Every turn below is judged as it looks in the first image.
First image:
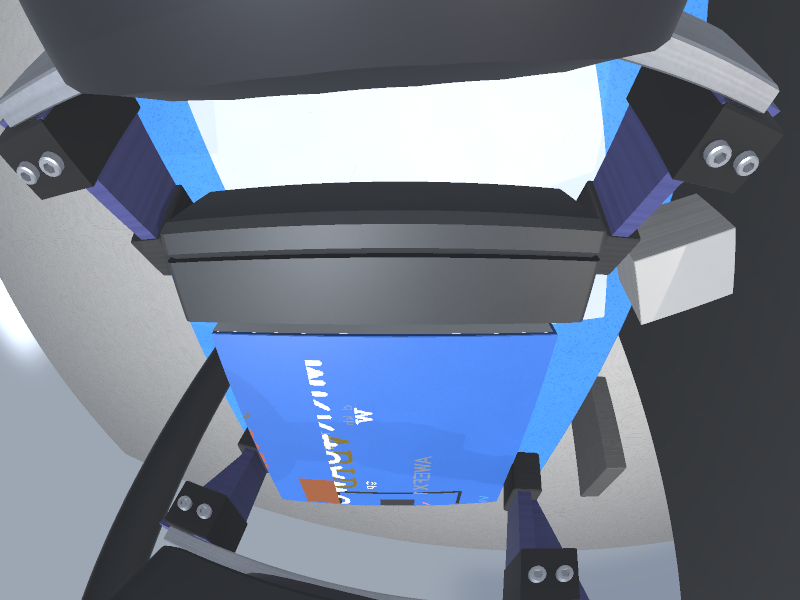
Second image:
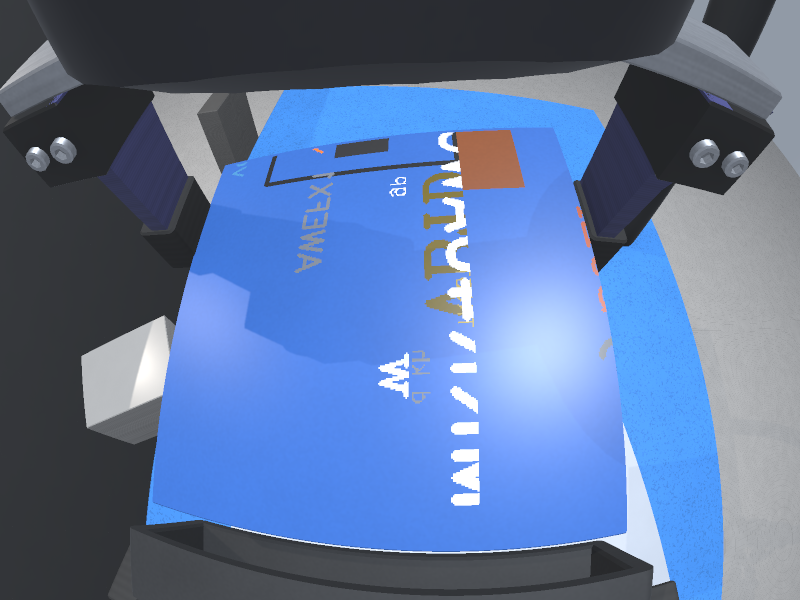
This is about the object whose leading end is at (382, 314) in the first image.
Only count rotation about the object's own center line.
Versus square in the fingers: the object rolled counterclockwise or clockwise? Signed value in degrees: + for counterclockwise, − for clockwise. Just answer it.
10
